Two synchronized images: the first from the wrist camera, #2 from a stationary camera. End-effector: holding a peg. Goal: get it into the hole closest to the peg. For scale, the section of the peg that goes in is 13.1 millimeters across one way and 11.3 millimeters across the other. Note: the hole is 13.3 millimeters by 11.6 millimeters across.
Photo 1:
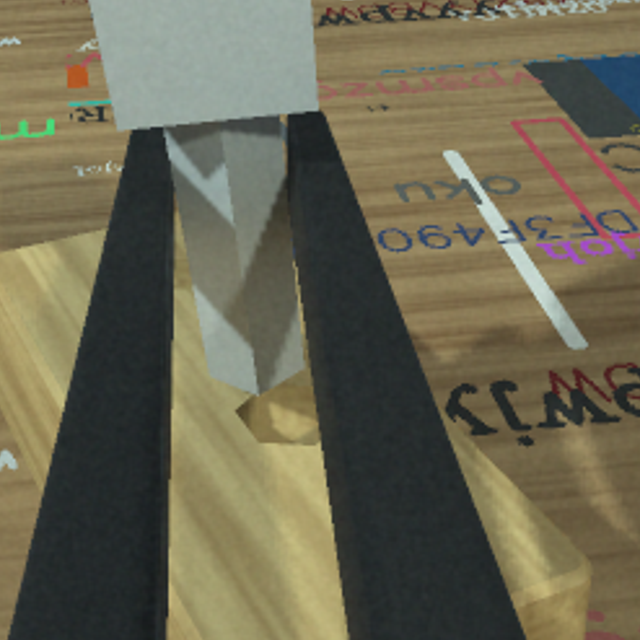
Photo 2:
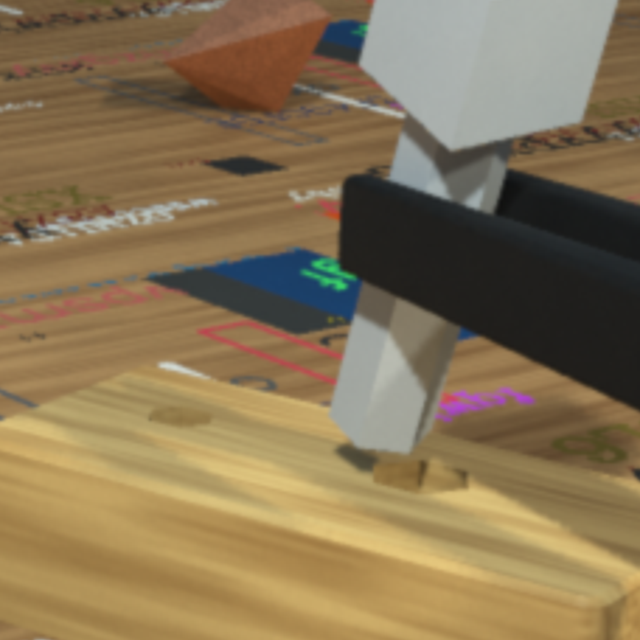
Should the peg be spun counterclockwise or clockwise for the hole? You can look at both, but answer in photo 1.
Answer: Counterclockwise

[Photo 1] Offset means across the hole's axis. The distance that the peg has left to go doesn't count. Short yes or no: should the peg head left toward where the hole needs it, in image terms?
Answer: No

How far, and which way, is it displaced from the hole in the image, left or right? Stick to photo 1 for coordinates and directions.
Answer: 4.1 mm left

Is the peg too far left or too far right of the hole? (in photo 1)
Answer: left

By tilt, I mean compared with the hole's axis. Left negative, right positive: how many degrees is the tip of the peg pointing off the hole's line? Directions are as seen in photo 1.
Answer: 3.9°

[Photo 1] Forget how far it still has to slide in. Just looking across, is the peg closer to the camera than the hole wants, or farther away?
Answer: farther away

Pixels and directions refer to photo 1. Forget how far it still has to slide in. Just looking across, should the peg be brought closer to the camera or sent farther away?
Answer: closer

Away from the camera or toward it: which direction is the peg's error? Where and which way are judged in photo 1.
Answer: Away from the camera.

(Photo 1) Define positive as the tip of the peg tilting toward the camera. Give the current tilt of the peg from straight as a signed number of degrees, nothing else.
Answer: -21.2

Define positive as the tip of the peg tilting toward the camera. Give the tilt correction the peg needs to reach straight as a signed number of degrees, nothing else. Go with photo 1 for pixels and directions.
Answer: 21.2

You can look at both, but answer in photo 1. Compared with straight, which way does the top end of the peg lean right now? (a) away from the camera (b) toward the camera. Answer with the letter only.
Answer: b
